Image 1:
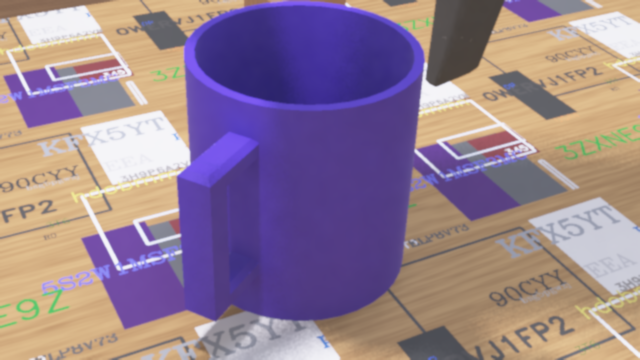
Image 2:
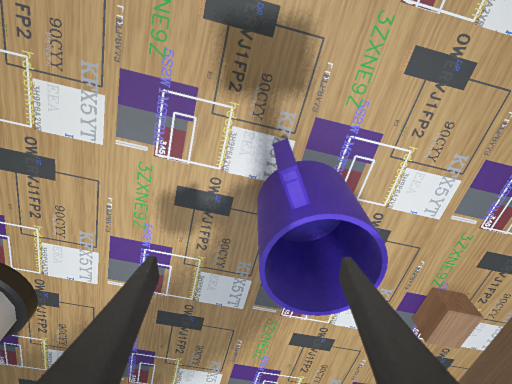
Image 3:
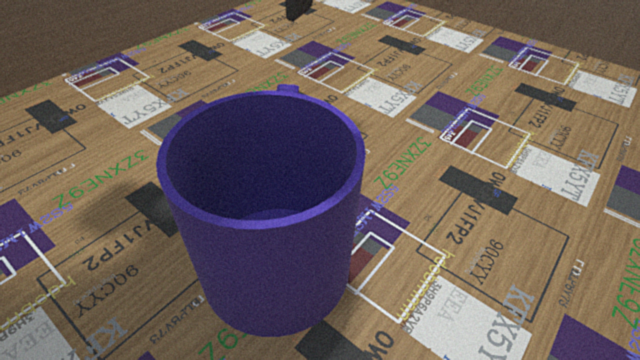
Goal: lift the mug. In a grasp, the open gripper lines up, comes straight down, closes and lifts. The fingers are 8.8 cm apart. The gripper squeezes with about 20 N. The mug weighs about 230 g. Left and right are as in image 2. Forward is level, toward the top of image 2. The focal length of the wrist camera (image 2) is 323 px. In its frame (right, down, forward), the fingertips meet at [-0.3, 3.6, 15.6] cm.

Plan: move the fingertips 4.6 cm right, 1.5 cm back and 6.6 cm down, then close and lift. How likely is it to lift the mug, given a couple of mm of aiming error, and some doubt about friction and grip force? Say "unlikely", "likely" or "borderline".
likely

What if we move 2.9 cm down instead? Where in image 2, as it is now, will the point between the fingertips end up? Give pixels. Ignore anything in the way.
[250, 233]

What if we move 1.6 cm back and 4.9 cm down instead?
[250, 237]

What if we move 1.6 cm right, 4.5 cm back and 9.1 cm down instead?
[270, 236]
